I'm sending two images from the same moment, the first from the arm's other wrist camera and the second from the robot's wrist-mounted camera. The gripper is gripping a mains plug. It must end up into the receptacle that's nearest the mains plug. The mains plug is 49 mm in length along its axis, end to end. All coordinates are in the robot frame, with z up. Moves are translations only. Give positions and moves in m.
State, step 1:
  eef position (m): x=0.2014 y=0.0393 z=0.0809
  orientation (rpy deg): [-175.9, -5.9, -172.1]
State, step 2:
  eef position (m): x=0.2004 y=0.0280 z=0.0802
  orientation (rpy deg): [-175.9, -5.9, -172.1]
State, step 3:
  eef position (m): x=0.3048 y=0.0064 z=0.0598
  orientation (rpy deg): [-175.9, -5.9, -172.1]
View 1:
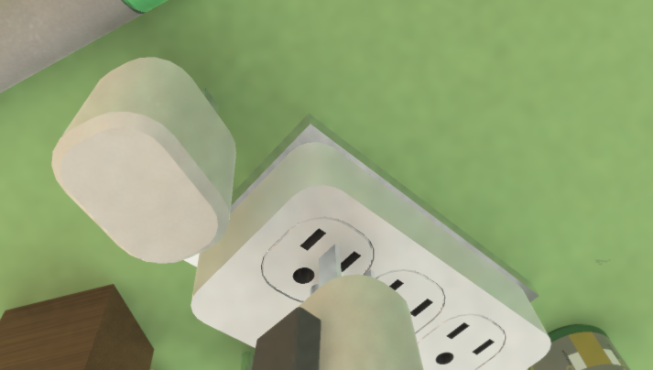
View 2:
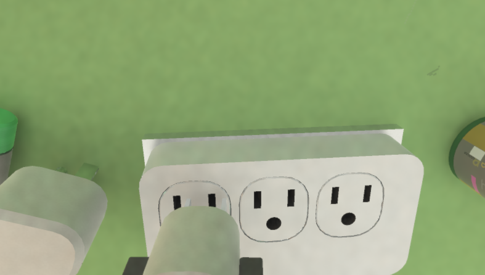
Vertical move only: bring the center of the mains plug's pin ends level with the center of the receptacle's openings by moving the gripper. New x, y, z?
x=0.3048 y=0.0064 z=0.0569
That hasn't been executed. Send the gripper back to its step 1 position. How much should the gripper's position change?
x=-0.1034 y=0.0329 z=0.0211
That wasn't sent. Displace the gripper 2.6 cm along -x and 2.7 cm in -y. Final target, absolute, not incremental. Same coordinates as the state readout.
x=0.2788 y=-0.0206 z=0.0598
